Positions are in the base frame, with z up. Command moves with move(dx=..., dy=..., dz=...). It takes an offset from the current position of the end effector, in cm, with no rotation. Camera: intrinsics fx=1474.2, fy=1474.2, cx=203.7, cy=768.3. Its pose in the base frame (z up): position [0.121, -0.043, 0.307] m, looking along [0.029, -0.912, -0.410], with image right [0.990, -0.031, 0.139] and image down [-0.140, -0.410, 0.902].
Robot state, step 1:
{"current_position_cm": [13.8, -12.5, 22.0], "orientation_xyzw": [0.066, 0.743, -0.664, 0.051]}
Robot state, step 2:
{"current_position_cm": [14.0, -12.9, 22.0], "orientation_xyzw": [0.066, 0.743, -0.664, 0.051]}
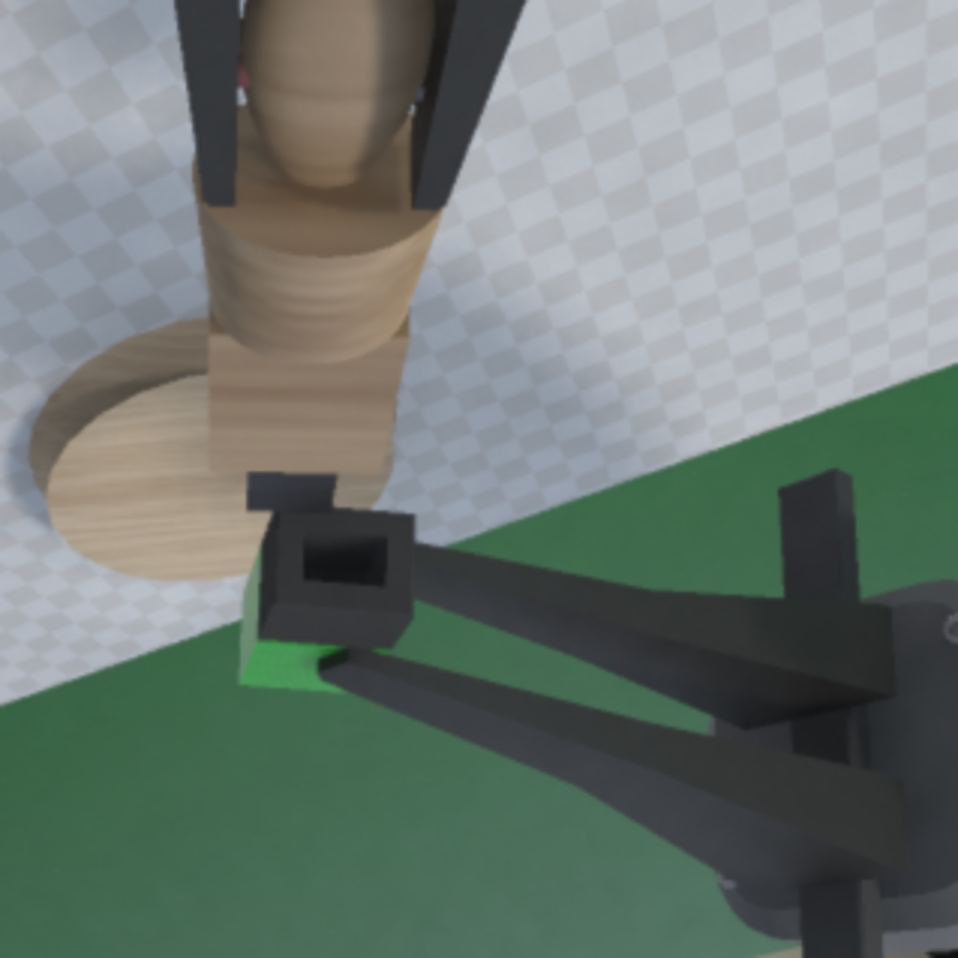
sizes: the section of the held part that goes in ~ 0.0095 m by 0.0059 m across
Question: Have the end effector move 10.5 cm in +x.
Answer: move(dx=10.5, dy=0.0, dz=0.0)

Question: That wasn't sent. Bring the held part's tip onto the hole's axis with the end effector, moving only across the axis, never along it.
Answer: move(dx=0.7, dy=-0.2, dz=0.6)

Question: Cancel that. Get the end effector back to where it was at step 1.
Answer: move(dx=-0.2, dy=0.4, dz=0.0)
